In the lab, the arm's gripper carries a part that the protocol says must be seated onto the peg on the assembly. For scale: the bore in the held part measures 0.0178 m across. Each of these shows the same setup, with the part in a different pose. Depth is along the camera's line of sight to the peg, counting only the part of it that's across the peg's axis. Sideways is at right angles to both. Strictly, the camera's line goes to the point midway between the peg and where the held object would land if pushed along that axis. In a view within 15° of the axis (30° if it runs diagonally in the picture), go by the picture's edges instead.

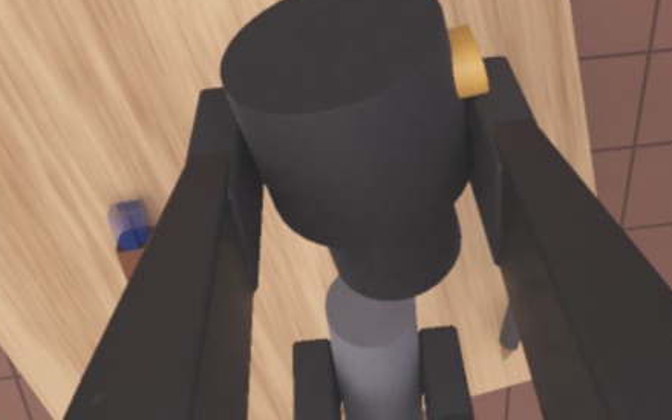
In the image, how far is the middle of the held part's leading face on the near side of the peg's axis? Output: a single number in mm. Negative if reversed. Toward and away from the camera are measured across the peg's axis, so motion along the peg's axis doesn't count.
1
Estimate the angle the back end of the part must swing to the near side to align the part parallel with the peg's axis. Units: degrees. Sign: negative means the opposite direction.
3
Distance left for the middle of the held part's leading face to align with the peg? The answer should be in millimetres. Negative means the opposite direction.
6
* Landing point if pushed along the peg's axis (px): (402, 304)
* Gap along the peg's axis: 17 mm

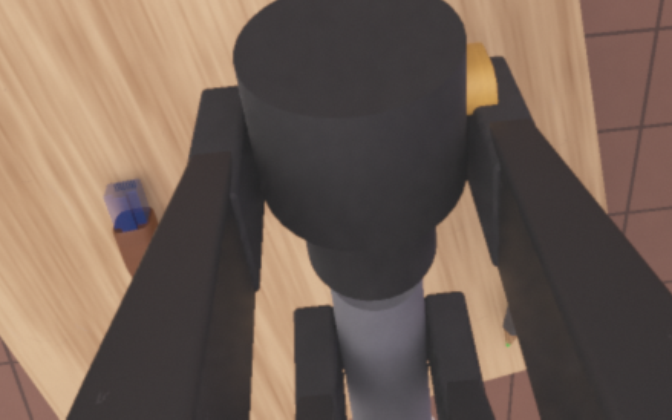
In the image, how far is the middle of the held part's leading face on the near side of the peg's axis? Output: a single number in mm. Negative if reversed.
0
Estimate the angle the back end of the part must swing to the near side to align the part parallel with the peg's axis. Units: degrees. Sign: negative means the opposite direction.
0
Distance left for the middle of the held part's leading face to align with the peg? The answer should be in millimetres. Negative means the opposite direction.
0
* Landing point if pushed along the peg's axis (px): (374, 265)
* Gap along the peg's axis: 6 mm

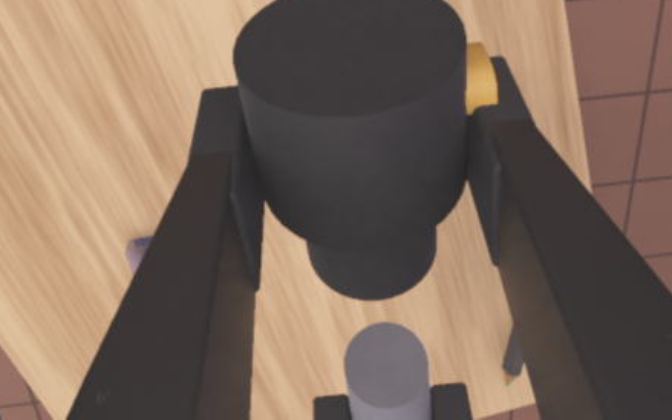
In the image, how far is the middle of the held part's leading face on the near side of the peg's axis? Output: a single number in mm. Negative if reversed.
0
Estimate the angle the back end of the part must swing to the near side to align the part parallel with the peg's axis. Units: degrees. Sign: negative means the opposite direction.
0
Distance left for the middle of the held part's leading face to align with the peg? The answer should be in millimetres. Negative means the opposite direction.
0
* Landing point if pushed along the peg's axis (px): (385, 362)
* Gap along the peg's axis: 35 mm

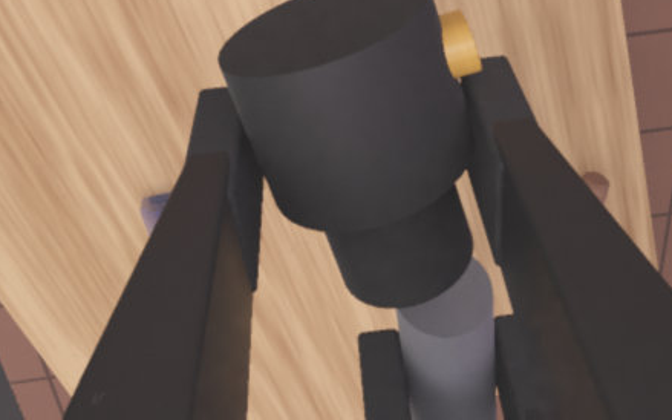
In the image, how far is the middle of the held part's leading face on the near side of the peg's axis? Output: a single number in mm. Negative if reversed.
0
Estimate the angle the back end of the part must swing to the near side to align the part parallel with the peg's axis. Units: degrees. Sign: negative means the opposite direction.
13
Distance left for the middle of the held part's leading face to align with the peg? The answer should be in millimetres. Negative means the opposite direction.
-5
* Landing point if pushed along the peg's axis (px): (411, 292)
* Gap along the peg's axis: 10 mm

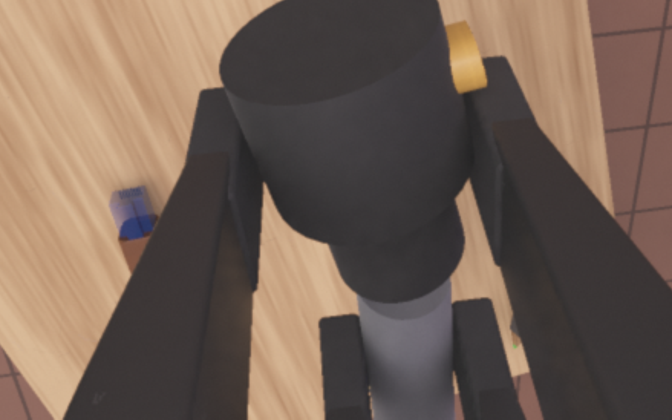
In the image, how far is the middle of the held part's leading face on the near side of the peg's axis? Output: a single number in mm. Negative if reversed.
0
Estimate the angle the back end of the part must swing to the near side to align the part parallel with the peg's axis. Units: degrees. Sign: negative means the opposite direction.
5
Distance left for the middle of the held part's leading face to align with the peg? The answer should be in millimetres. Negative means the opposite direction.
0
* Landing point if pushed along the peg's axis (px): (401, 273)
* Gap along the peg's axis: 7 mm

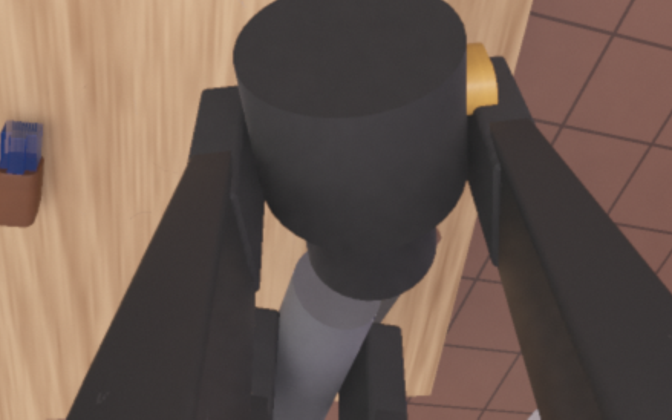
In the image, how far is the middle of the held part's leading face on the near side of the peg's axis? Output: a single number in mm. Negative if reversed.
0
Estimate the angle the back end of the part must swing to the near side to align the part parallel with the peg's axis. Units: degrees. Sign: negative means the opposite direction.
-9
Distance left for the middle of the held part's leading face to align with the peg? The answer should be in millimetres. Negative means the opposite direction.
2
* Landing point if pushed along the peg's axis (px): (348, 293)
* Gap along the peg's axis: 14 mm
